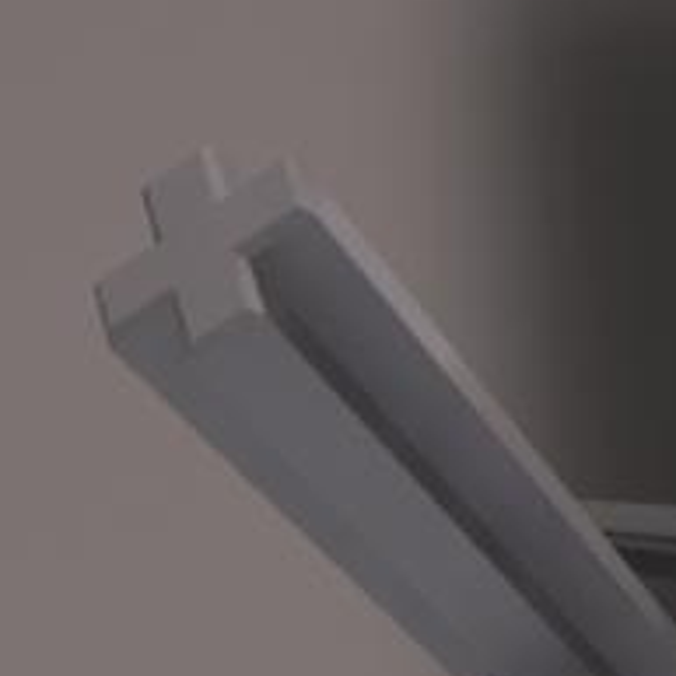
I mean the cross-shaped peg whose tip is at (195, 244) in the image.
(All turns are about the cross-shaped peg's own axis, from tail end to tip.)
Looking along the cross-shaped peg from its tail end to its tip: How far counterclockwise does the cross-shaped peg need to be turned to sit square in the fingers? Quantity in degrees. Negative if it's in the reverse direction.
+16
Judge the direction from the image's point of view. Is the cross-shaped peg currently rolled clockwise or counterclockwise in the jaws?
counterclockwise
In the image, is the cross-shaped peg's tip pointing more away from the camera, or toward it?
toward
